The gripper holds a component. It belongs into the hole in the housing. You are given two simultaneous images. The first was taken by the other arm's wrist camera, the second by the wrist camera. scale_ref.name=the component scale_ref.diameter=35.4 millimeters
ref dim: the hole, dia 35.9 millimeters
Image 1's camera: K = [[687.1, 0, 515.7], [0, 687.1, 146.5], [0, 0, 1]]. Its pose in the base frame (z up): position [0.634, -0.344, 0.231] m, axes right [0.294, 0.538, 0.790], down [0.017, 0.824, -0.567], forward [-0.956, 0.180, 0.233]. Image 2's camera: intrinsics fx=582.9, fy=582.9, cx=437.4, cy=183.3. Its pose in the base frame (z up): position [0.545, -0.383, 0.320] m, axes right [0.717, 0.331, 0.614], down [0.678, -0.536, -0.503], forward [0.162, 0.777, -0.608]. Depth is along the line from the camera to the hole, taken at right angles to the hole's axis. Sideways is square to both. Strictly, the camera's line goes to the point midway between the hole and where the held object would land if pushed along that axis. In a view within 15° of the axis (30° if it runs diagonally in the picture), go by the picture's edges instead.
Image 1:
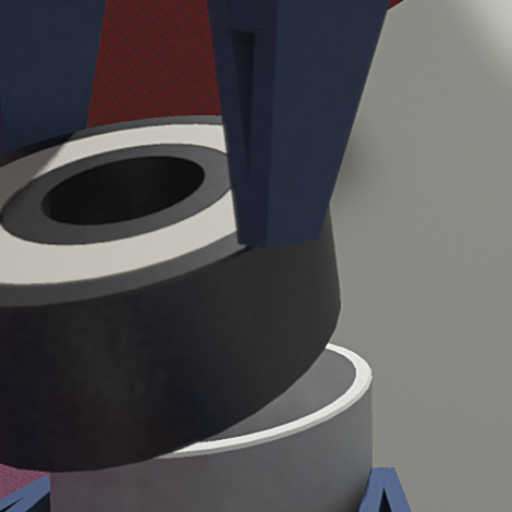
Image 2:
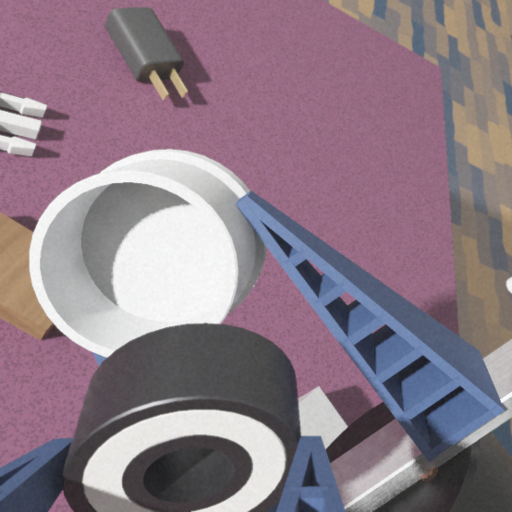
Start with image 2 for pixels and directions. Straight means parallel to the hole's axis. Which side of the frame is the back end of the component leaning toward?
Right

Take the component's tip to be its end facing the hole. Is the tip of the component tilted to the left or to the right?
The tip is tilted to the left.

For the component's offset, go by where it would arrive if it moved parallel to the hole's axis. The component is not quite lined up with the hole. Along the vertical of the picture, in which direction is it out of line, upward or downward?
Downward

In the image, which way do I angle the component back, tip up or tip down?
Tip down

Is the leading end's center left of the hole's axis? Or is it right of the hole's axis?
Right

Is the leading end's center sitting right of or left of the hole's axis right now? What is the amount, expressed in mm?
Right, 15.7 mm
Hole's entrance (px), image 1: (223, 383)
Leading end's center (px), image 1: (163, 324)
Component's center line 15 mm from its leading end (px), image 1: (128, 196)
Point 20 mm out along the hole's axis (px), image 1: (221, 240)
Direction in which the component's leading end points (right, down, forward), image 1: [-0.01, 0.91, 0.42]
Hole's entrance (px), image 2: (134, 270)
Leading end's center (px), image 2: (197, 396)
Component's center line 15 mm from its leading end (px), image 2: (190, 470)
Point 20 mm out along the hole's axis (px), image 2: (83, 308)
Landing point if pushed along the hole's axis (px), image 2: (221, 356)
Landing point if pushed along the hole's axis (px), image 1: (166, 475)

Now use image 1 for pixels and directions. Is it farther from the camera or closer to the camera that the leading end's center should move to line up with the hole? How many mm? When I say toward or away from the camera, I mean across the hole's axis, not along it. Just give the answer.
Farther, 24.0 mm
